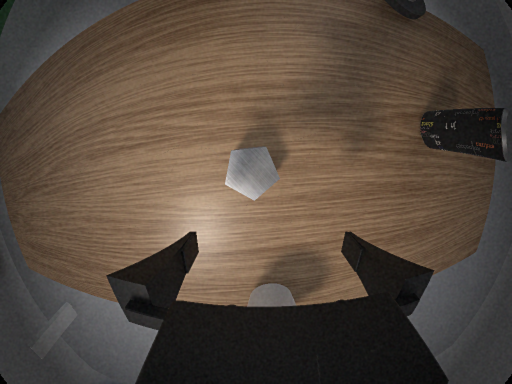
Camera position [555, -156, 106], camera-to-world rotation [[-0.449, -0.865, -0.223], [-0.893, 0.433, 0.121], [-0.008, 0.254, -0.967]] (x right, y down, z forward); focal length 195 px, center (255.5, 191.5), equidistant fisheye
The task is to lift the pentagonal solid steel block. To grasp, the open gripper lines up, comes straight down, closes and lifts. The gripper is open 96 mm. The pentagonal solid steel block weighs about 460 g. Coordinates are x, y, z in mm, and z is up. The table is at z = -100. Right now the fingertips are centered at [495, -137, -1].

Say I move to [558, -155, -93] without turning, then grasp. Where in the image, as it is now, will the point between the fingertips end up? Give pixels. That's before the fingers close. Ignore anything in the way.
[254, 139]

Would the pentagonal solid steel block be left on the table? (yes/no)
yes
